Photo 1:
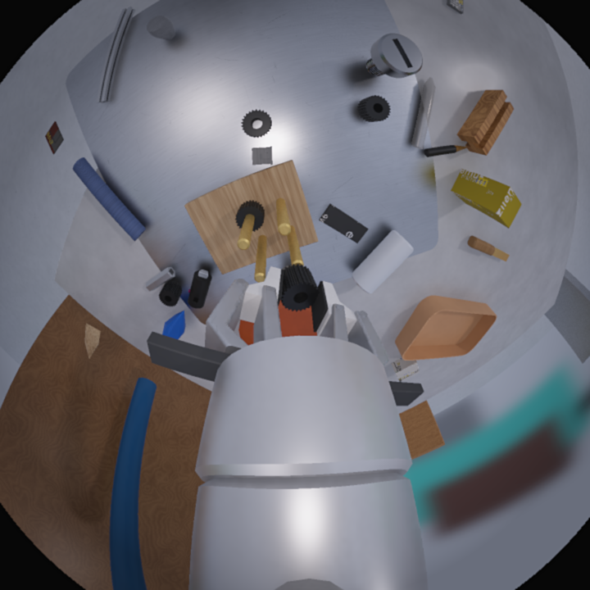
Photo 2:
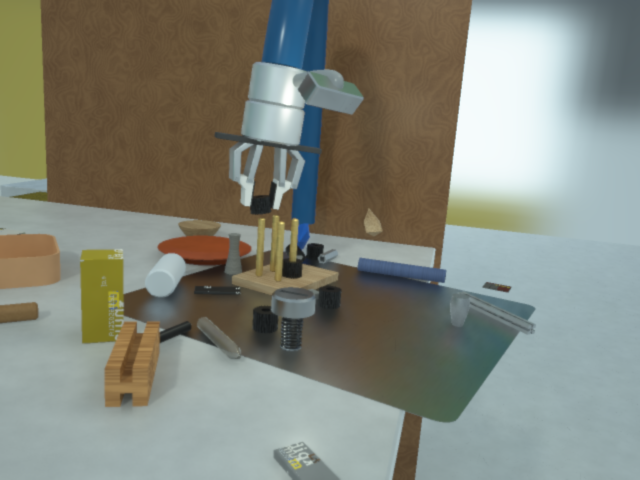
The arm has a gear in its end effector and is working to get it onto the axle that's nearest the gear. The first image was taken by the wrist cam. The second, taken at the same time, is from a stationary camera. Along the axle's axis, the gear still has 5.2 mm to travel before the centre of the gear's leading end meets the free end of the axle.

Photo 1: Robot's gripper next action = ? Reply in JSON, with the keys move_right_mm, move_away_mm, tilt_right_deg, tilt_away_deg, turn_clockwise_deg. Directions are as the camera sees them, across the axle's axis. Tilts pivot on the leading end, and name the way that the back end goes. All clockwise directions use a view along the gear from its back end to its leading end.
{"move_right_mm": 4.1, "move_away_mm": -5.9, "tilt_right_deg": -6, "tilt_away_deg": -6, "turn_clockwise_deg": 0}
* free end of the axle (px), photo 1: (298, 266)
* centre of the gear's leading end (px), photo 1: (294, 278)
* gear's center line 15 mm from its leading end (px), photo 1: (299, 293)
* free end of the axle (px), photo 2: (261, 218)
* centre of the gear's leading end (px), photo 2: (261, 212)
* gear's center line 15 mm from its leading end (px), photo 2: (259, 199)
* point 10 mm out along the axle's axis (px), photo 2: (262, 209)
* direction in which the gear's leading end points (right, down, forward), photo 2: [0.08, 0.97, 0.23]
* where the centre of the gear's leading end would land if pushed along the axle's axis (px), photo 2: (260, 217)
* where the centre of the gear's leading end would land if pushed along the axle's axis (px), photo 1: (293, 274)
